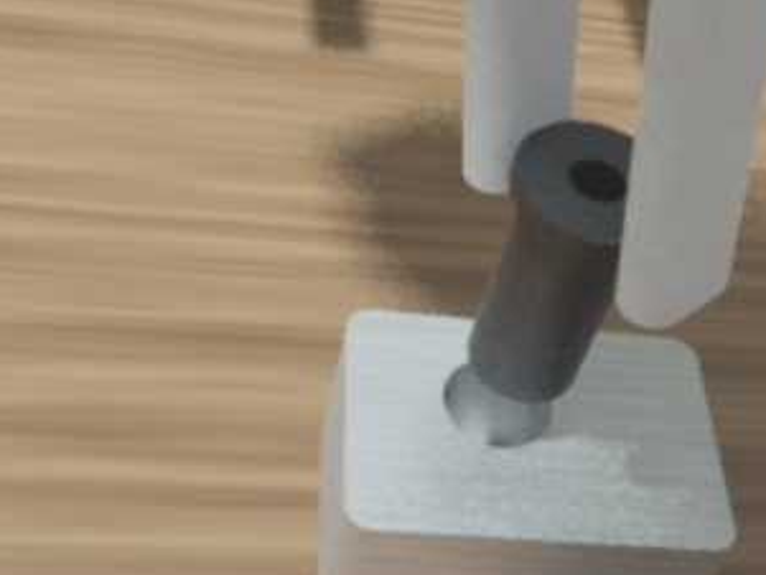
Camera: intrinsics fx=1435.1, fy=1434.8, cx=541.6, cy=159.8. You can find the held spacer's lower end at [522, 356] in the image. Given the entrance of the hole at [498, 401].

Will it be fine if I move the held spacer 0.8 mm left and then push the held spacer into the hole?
No. Swing the held spacer's rear end 2° left, pivoting on its tip. Then make that move, and guide it straight in.
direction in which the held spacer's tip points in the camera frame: [-0.27, 0.70, 0.66]
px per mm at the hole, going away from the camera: 7.3
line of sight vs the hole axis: 41°
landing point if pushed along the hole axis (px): [505, 403]
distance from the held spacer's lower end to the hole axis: 0.8 mm
